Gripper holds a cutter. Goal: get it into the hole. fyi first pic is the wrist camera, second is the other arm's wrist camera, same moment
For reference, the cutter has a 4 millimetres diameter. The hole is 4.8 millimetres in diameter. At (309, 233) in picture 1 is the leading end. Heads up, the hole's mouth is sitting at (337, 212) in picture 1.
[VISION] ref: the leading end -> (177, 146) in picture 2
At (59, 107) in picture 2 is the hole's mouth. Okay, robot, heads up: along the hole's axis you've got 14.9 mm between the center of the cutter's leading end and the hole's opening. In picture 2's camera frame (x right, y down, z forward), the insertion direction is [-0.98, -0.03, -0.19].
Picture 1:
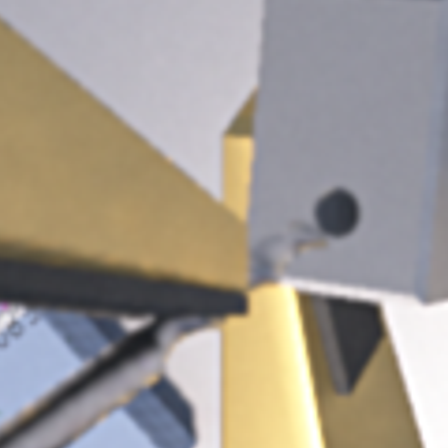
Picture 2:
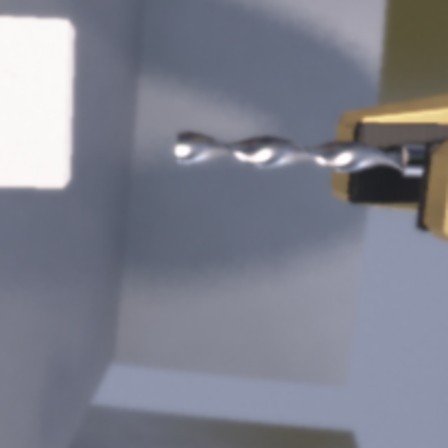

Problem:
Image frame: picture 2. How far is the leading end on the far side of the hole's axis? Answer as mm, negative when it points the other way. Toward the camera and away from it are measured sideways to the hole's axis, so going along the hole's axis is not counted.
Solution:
-1

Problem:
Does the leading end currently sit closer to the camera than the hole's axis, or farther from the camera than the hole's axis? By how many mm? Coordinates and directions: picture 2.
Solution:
1 mm closer
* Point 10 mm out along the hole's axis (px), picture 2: (139, 109)

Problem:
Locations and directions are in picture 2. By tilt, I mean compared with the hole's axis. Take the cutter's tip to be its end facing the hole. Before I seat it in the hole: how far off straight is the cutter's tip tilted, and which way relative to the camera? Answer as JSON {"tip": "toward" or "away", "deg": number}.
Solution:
{"tip": "away", "deg": 14}
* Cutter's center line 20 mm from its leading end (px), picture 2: (335, 155)
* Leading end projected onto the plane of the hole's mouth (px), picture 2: (59, 143)
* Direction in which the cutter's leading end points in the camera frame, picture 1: [0.43, -0.41, 0.81]
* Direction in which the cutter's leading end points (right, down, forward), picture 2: [-1.00, -0.06, 0.06]
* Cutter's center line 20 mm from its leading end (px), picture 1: (199, 314)
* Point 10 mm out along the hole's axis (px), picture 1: (288, 218)
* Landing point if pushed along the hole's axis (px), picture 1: (380, 224)

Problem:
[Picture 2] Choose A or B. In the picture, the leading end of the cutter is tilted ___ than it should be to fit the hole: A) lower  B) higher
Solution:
B

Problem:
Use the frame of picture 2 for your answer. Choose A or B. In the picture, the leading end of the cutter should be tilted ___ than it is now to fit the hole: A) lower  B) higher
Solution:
A

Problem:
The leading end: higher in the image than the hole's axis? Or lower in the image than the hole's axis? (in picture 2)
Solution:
Lower

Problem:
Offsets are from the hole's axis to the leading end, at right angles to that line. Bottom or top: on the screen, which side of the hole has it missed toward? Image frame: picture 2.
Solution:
bottom

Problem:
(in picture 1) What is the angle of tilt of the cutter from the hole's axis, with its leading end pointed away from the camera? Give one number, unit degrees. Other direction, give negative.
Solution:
-2

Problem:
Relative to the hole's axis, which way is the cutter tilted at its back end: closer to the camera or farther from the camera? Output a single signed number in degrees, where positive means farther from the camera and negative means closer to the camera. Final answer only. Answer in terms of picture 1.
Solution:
+2
